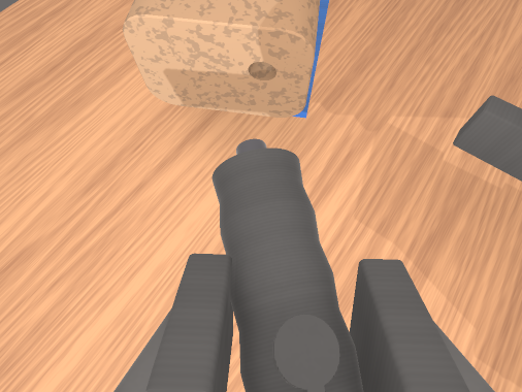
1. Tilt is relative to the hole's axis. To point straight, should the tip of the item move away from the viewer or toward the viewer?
toward
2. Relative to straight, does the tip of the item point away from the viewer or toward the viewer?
away
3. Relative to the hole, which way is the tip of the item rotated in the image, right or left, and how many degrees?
Left, 19 degrees
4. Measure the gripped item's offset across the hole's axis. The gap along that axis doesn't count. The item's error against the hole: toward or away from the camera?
Toward
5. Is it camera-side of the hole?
Yes.
